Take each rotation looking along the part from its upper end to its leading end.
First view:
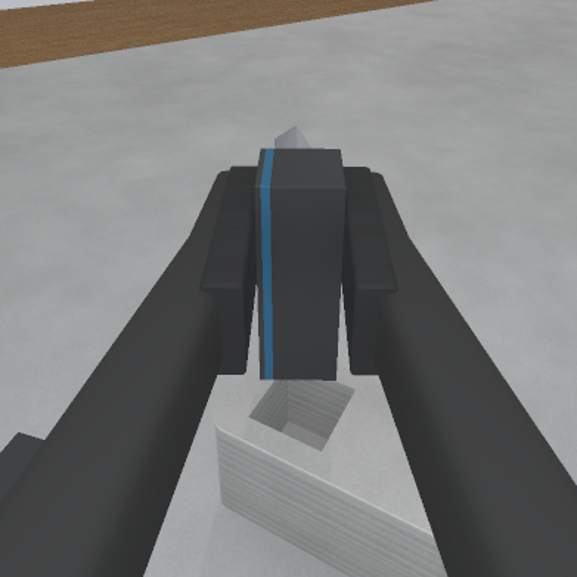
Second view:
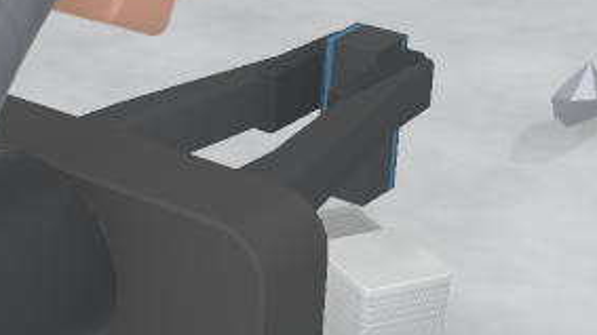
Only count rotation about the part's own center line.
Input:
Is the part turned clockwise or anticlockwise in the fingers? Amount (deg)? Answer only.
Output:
0 degrees
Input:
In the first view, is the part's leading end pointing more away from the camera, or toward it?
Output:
away
